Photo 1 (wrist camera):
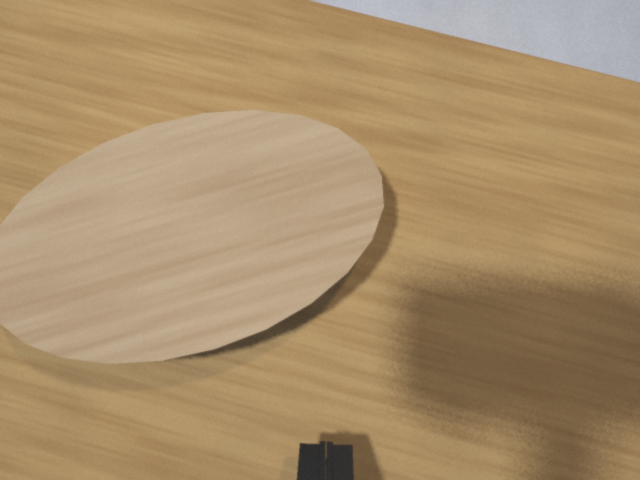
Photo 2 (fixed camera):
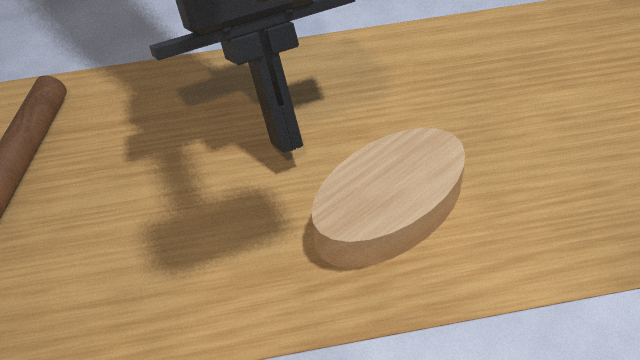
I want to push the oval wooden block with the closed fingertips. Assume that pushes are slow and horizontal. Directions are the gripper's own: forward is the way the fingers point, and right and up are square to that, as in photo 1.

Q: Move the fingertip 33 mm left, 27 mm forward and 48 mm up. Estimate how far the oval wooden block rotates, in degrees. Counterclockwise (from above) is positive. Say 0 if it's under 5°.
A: 0
